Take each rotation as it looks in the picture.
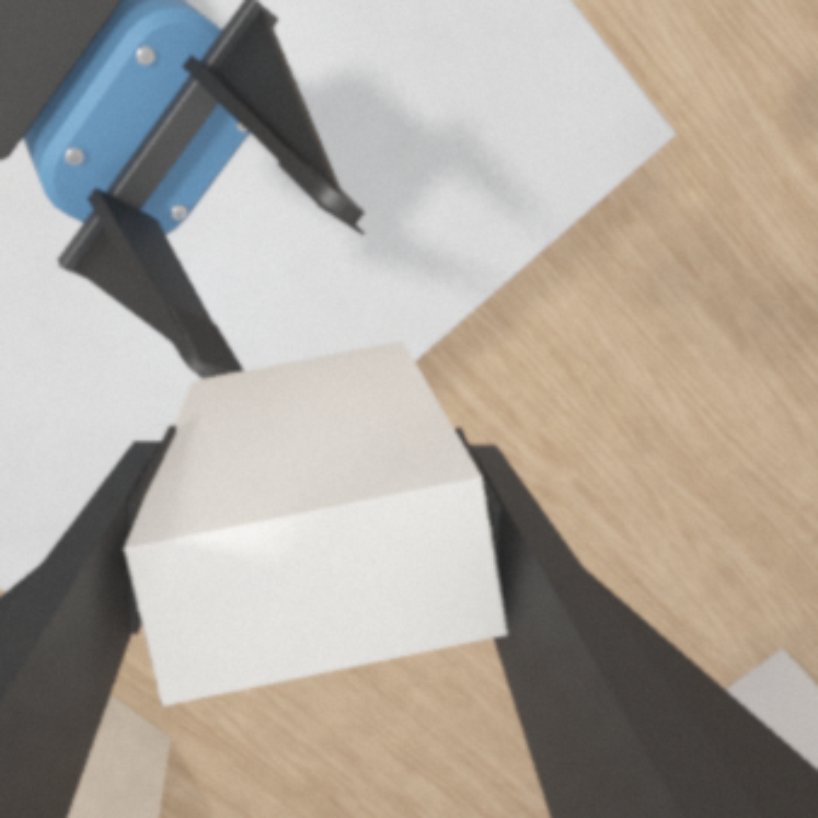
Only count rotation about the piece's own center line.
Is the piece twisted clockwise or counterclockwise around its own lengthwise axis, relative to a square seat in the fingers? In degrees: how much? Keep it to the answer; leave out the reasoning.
11 degrees counterclockwise
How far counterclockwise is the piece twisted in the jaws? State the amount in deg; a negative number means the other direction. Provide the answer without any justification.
+11
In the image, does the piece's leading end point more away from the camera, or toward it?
away
